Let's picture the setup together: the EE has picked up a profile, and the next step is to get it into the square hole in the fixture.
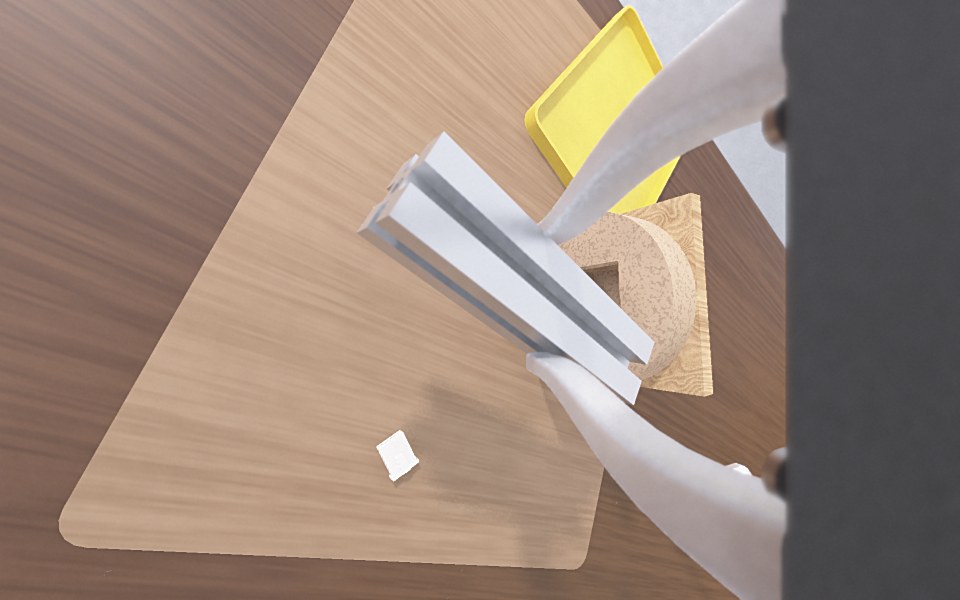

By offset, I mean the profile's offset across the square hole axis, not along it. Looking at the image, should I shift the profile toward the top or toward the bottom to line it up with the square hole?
Shift it toward the top of the image.
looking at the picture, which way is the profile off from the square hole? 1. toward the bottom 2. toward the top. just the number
1
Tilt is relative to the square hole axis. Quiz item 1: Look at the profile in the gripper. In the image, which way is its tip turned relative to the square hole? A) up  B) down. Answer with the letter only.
B
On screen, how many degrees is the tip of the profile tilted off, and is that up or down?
31°, down
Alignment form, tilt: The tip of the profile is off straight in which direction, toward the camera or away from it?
The tip is off straight by 5° away from the camera.
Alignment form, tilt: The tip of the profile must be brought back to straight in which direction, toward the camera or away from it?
The tip must be brought back 5° toward the camera.
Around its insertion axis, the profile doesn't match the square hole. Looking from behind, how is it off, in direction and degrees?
Clockwise by 4°
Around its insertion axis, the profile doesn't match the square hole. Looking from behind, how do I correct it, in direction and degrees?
Counter-clockwise by 4°
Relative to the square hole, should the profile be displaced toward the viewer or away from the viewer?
Away from the viewer
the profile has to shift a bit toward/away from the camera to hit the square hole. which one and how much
away, 23.3 mm
